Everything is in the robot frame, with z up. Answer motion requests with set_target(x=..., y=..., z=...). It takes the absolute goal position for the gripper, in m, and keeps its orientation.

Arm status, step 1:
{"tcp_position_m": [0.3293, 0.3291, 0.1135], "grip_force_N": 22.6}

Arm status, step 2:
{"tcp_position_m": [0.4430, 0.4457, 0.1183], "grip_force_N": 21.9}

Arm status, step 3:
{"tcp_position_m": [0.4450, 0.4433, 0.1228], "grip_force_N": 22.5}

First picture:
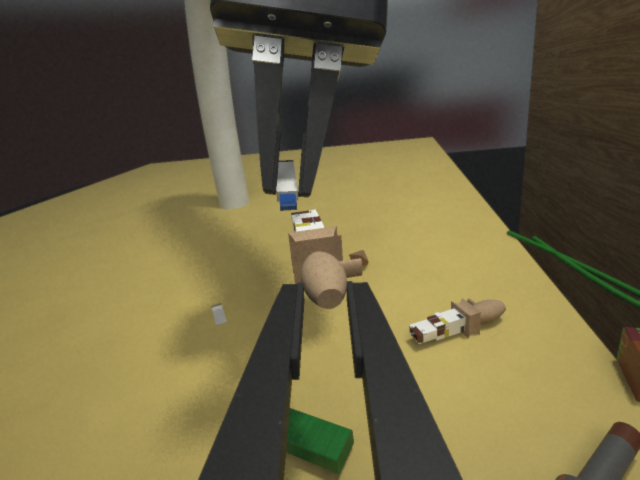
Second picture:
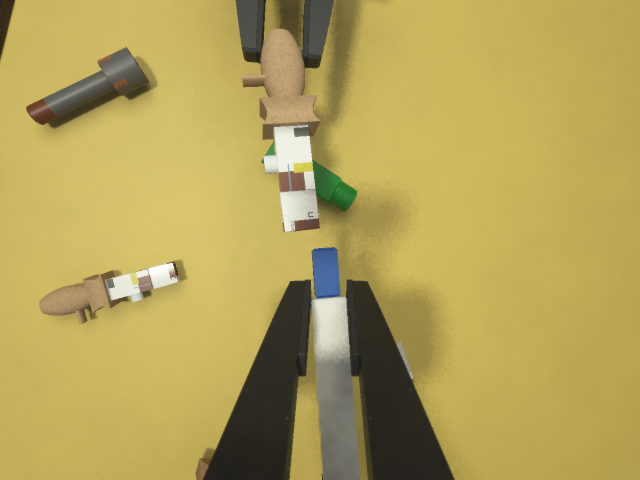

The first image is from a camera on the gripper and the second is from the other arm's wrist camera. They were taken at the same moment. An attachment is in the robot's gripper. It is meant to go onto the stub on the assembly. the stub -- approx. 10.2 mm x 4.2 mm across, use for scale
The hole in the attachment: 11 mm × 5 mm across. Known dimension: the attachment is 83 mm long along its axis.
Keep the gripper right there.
set_target(x=0.4450, y=0.4433, z=0.1228)
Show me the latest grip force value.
22.5 N
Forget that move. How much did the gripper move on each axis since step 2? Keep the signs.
[0.0020, -0.0024, 0.0045]
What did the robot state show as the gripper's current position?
[0.4450, 0.4433, 0.1228]
